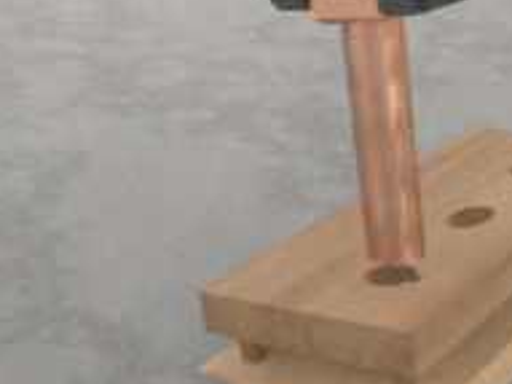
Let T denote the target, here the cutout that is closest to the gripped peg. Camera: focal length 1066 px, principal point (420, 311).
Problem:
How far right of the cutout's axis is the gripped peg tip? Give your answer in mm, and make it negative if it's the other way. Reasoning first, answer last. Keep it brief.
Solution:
Tip at (392, 253), cutout at (390, 274)
Gap along the axis ≈ 4.4 mm
Pushed straight in, it lands at (395, 277)
Its miss has a component of 4.7 px right
Scale that way ≈ 5.79 px/mm
Offset = 4.7 / 5.79 = 0.8 mm
Answer: +0.8
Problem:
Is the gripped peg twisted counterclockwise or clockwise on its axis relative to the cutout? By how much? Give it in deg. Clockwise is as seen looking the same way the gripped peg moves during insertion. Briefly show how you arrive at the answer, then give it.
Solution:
Across its tip, its midline runs from (366, 251) to (419, 256)
Matched to the cutout, that would run from (368, 250) to (417, 257)
So it's rolled about 7° counterclockwise
Answer: 7° counterclockwise
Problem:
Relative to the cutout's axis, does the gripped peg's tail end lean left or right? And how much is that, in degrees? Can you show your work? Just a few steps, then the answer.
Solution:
Tip at (392, 253)
30 mm back along its center line: (373, 78)
If it were straight, that would be at (373, 78)
The difference has a component of 0.0 px left
At about 6.32 px/mm, that's 0.0 / 6.32 = 0.0 mm
Its tail end leans asin(0.0 / 30) = 0° that way
Answer: 0°
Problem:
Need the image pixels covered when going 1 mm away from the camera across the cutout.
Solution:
2.3
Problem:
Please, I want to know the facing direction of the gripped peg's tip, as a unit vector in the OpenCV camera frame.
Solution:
[0.09, 0.90, 0.43]
